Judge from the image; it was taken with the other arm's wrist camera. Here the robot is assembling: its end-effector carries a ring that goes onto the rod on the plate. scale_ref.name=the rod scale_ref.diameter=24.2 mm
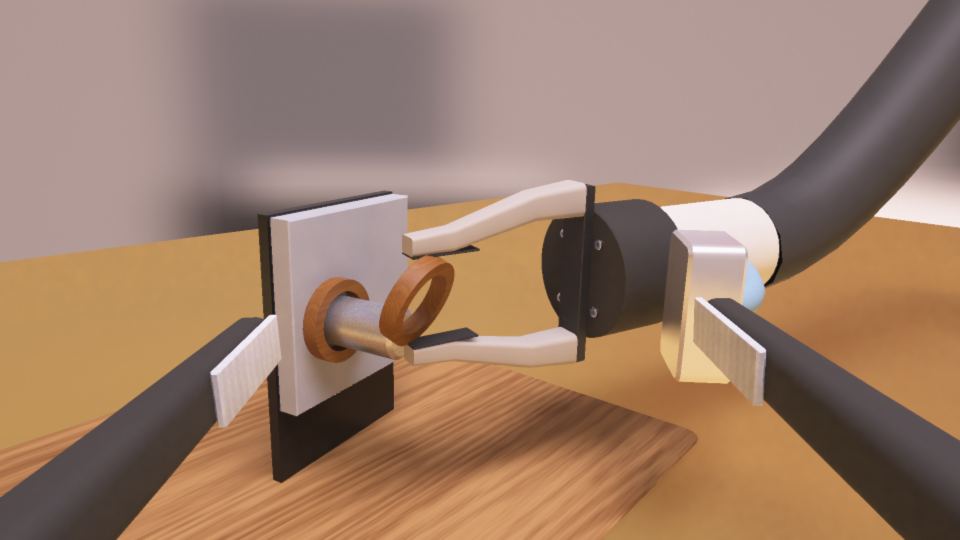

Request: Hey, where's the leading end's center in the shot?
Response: (410, 295)

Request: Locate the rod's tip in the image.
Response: (405, 335)

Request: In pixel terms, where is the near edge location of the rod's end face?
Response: (393, 333)

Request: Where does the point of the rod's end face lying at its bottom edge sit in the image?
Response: (400, 356)

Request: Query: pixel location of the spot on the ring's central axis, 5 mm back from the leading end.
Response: (419, 301)

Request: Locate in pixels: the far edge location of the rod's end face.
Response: (416, 337)

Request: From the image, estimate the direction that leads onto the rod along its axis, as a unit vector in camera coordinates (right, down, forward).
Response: [-0.88, -0.15, 0.46]

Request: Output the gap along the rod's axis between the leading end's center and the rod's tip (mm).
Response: 11.6

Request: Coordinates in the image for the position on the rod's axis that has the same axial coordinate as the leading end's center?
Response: (426, 340)

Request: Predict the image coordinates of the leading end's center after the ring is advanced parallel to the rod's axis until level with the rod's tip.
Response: (388, 291)

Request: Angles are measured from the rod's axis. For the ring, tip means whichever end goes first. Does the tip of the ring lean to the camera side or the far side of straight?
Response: It leans to the camera side, by 9°.

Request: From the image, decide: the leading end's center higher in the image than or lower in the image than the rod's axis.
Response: higher

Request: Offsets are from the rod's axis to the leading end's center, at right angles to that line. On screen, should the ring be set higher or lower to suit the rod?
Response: lower

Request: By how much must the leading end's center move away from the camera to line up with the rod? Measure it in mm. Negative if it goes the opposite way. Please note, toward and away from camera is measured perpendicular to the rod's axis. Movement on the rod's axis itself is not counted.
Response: 20.7

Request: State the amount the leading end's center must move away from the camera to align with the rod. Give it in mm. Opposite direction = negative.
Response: 20.7

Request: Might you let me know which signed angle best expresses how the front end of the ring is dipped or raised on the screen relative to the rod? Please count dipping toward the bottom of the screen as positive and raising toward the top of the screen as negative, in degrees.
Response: -20°

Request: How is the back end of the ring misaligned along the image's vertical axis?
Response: Tilted down
